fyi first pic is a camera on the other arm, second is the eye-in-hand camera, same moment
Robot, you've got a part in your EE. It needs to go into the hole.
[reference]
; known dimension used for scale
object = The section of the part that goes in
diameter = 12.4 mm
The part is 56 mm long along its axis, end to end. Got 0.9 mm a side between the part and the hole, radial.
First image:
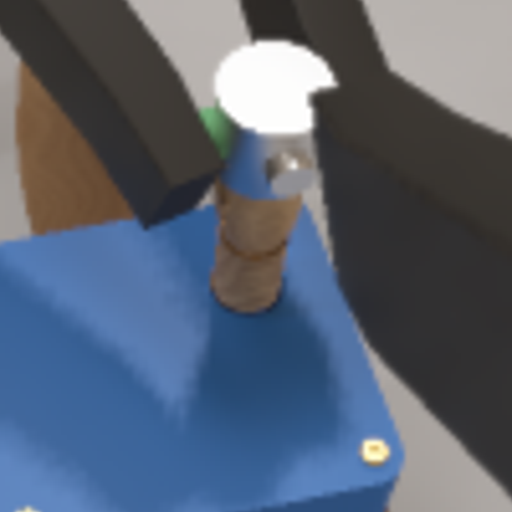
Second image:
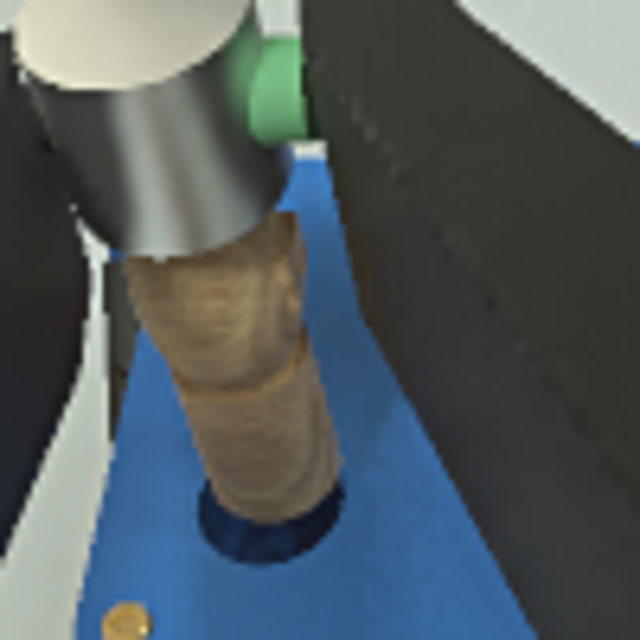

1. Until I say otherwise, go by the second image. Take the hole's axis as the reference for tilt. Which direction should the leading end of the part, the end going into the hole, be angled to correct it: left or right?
right

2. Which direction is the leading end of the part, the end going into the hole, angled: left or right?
left

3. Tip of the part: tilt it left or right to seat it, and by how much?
Right by 2.0°

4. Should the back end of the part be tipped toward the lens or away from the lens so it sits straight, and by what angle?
Toward the lens, 1.7°

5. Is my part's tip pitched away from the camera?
No.

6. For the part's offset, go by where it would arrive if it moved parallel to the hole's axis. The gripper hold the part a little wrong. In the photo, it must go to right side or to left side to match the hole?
Left side
